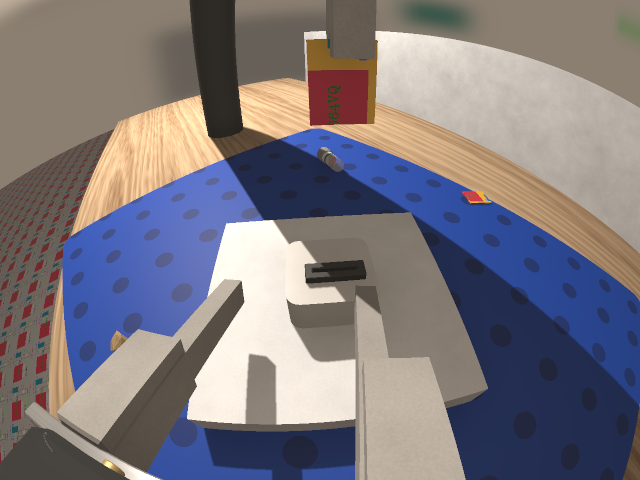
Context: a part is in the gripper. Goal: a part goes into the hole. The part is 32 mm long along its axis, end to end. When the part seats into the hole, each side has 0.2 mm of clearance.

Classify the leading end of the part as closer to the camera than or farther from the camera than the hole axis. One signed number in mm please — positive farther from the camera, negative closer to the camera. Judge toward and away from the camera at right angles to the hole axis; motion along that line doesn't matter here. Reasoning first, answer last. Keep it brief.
Lower end at [342, 123], hole at [335, 268]
Gap along the axis ≈ 78.7 mm
Pushed straight in, it lands at [337, 268]
Its miss has a component of 0.3 px farther from the camera
Scale that way ≈ 1.37 px/mm
Offset = 0.3 / 1.37 = 0.2 mm
=> 0.2

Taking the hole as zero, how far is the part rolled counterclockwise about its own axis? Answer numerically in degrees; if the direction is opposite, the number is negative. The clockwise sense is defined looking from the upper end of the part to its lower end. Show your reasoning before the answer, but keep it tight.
Across its lower end, its midline runs from [310, 125] to [373, 123]
Matched to the hole, that would run from [310, 125] to [373, 123]
So it's rolled about 0°
=> 0

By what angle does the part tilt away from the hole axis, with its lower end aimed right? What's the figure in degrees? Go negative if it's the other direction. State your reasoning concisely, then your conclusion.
Lower end at [342, 123]
20 mm back along its center line: [342, 71]
If it were straight, that would be at [343, 71]
The difference has a component of 0.7 px left
At about 2.9 px/mm, that's 0.7 / 2.9 = 0.2 mm
Its upper end leans asin(0.2 / 20) = 1° that way, so its lower end points right
=> 1
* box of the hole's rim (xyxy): [312, 265, 357, 271]
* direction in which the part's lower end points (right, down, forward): [0.03, 0.75, 0.66]
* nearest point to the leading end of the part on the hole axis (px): [338, 123]
